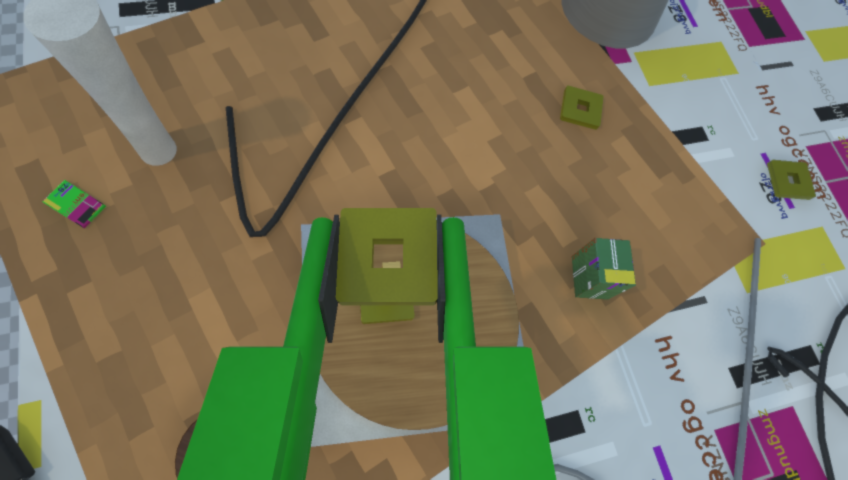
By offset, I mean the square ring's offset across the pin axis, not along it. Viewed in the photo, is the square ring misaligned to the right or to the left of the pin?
Left
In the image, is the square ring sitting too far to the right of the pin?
No
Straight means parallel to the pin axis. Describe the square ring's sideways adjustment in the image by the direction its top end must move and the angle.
Right, 7°
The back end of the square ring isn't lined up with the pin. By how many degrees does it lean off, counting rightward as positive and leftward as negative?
-7°
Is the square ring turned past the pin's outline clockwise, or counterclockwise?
clockwise
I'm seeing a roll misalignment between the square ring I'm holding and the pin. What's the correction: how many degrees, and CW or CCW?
6° CCW
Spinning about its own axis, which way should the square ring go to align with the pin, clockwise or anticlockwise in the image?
It should go anticlockwise.
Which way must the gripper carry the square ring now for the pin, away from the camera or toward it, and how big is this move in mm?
Away from the camera, 22 mm.
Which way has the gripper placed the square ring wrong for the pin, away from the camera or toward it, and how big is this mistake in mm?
Toward the camera, 22 mm.
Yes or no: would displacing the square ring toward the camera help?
No
